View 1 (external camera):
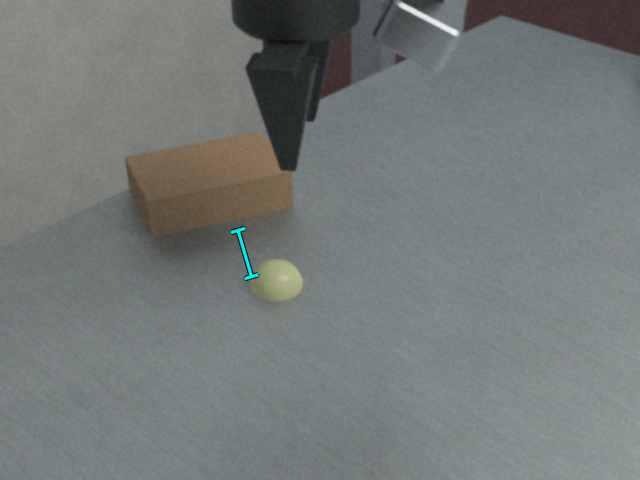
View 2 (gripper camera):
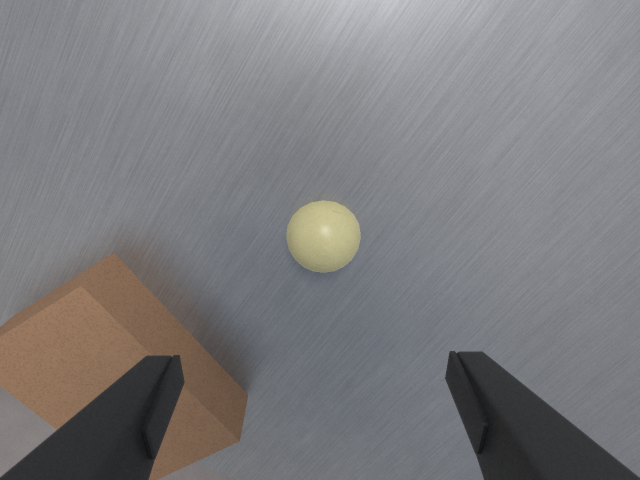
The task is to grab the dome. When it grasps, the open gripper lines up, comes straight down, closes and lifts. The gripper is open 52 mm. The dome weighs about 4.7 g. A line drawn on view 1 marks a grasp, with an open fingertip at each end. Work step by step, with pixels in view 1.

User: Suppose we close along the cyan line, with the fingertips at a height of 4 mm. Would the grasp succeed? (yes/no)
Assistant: Open fingertips: (238, 230) and (251, 276)
Way in: a finger hits the dome at (258, 271).
Answer: no
